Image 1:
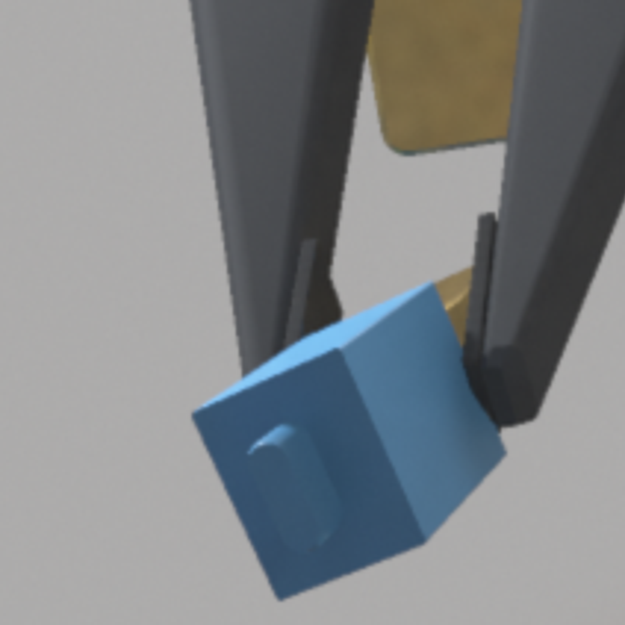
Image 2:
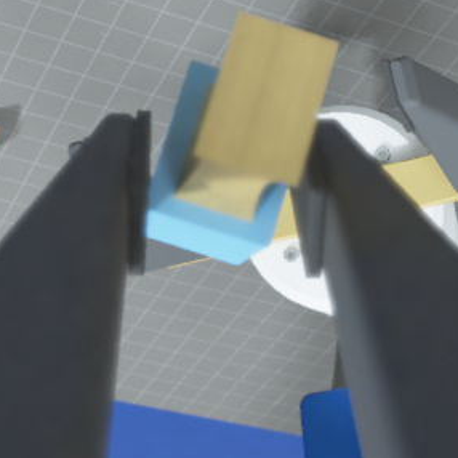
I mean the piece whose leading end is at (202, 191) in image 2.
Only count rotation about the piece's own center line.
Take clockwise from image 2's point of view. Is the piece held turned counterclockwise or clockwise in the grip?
clockwise
